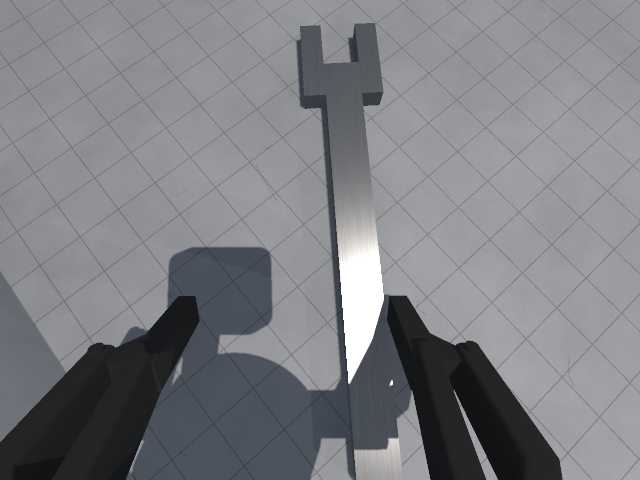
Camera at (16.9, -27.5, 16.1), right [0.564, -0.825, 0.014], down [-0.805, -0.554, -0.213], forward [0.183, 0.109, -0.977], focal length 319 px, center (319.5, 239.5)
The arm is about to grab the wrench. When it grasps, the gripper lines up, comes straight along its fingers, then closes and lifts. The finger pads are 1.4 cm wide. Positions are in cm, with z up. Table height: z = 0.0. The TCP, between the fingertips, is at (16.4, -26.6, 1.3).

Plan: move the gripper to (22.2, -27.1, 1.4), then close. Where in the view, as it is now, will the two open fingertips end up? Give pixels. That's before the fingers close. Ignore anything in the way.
(281, 212) and (459, 212)

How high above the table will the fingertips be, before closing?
1.4 cm

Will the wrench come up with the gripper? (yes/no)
yes
